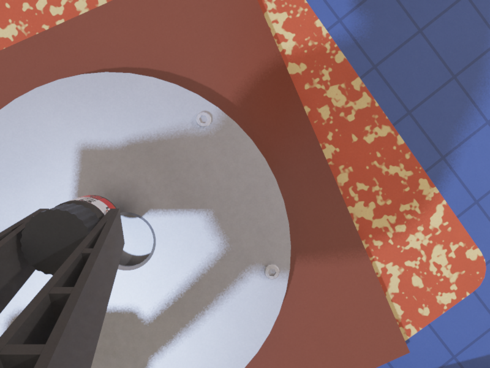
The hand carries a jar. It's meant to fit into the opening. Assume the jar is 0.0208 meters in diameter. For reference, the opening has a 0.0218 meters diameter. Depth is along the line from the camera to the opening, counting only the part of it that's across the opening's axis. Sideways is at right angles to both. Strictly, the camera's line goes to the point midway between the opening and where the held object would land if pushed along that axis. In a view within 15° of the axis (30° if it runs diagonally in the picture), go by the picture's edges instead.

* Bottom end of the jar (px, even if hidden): [94, 221]
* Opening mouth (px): [126, 241]
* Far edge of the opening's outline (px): [102, 253]
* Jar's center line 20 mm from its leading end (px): [74, 232]
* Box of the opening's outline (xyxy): [99, 215, 152, 267]
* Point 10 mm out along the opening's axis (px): [118, 246]
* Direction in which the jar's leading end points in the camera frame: [-0.08, -0.08, 0.99]
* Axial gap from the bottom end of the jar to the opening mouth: 11.1 mm
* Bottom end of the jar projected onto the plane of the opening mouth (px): [105, 217]
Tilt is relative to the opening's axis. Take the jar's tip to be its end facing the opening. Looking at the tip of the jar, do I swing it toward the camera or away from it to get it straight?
Toward
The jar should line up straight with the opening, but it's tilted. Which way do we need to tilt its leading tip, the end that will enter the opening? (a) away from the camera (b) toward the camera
b
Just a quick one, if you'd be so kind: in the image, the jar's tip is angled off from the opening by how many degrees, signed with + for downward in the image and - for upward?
-3°
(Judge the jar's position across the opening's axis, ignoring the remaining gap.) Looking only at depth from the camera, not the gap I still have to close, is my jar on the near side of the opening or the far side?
It's on the far side.
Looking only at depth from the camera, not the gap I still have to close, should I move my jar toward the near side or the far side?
Toward the near side.
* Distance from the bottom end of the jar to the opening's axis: 13.3 mm
